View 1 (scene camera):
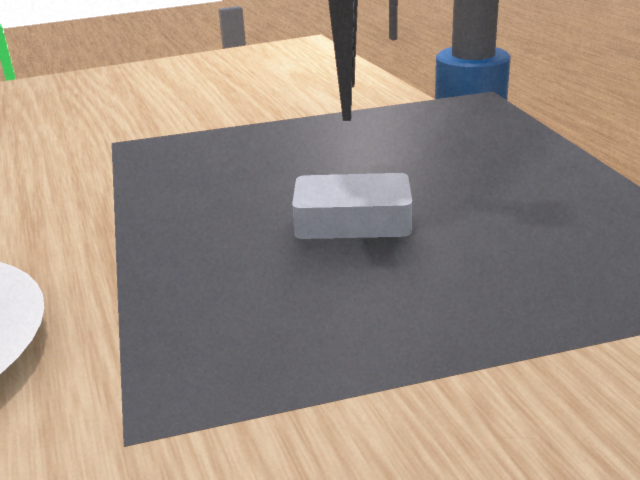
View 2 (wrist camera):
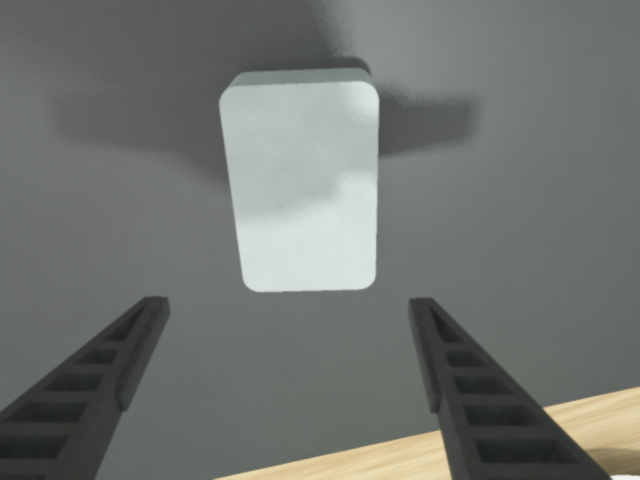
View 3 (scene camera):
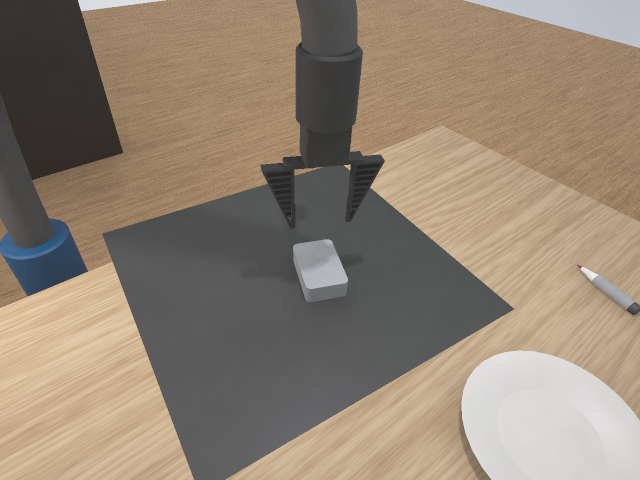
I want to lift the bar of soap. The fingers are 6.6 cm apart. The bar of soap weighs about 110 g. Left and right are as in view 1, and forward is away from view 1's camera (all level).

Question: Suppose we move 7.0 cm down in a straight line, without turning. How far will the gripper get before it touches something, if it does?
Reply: All the way
